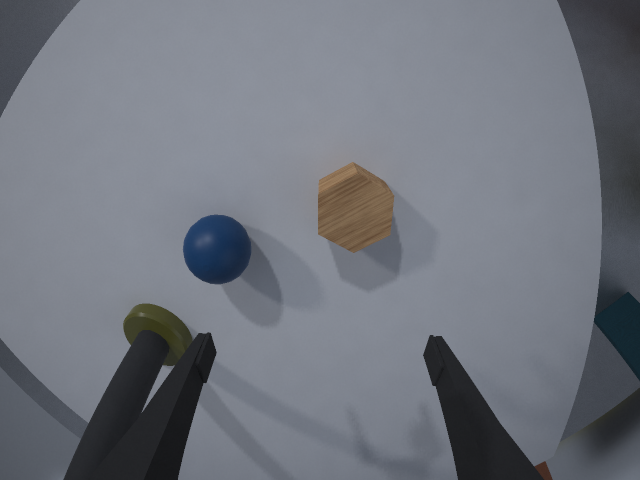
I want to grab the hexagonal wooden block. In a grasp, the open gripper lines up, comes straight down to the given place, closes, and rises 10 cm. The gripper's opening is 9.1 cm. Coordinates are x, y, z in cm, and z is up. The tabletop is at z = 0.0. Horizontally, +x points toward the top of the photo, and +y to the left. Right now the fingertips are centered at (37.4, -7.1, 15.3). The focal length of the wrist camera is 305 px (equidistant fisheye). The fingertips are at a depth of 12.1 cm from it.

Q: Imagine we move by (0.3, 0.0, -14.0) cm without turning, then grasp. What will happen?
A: A finger hits the hexagonal wooden block on the way in.

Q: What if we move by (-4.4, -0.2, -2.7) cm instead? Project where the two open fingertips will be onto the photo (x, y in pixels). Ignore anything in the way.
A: (245, 361) and (401, 362)

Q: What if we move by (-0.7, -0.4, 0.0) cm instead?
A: (226, 353) and (431, 354)
